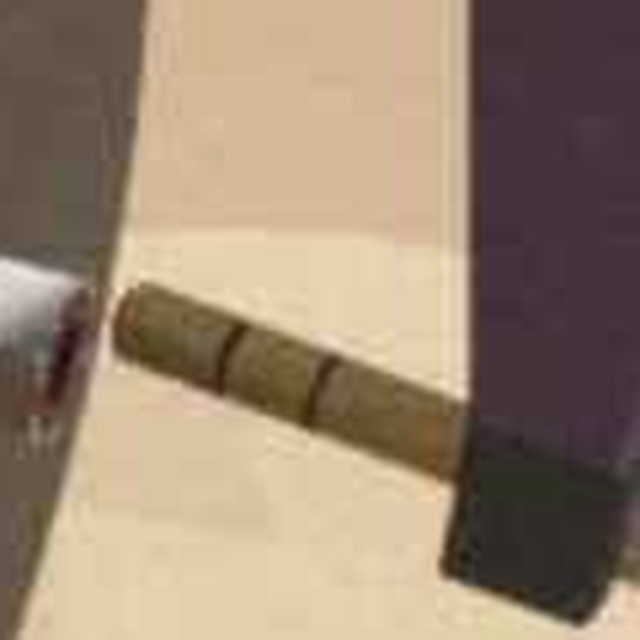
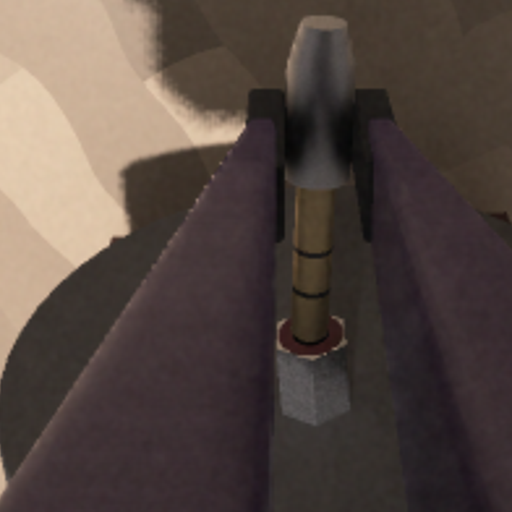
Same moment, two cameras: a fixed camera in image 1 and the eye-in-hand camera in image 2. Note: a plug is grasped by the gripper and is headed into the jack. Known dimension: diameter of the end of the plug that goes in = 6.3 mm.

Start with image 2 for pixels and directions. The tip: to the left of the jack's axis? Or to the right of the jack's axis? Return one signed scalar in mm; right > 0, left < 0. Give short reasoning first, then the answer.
Tip at x=309, y=333, jack at x=310, y=333
Gap along the axis ≈ 4.0 mm
Pushed straight in, it lands at x=310, y=353
Its miss has a component of 1.5 px left
Scale that way ≈ 5.79 px/mm
Offset = 1.5 / 5.79 = 0.3 mm
So: -0.3
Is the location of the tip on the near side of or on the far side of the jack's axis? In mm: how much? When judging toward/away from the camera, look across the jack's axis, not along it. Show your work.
Image 2: tip at x=309, y=333, jack at x=310, y=333
Image 1: tip at x=121, y=316, jack at x=63, y=361
Let g be the gap along the axis, d the offset away from image 2's camera, and s the offset to the right in image 2
s ≈ -0.3 mm
In image 2 it looks 0.0 mm out along the axis: 0.79 g + 0.61 d = 0.0
In image 1 it looks -4.4 mm across the axis (down is positive): 0.82 d + 0.57 s = -4.4
Solving: g = 4.0 mm, d = -5.2 mm
So: Near side, 5.2 mm
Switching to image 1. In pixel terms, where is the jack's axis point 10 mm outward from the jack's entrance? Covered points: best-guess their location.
x=188, y=397
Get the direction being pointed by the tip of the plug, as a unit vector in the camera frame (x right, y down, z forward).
[-0.88, -0.37, 0.29]
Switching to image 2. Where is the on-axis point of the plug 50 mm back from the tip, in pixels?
x=322, y=55
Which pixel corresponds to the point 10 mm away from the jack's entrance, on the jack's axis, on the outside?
x=307, y=285
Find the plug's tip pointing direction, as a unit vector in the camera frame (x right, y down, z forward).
[-0.03, 0.95, 0.31]
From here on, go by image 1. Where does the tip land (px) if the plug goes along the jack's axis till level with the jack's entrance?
x=71, y=301
